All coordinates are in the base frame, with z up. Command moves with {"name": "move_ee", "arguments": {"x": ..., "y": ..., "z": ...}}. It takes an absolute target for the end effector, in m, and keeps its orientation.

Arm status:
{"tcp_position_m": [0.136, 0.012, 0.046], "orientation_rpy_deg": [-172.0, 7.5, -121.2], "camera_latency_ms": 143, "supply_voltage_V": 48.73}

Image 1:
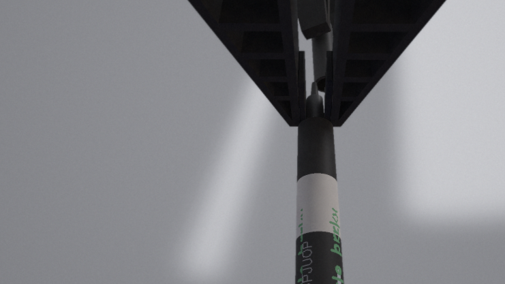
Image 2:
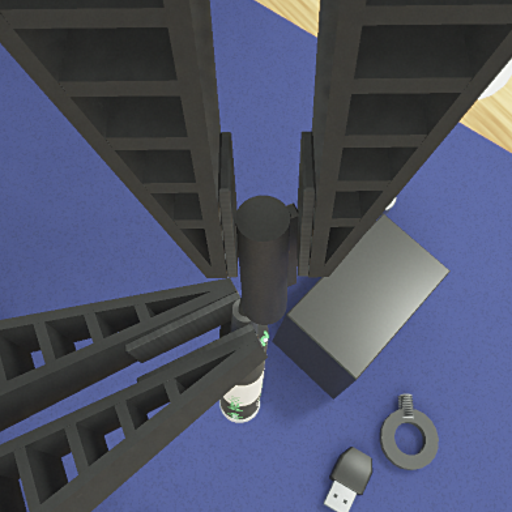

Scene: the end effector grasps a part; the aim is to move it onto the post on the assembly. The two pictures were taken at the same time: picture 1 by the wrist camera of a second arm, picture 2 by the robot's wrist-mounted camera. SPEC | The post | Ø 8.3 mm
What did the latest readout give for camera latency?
143 ms
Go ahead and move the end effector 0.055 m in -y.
{"name": "move_ee", "arguments": {"x": 0.136, "y": -0.043, "z": 0.046}}
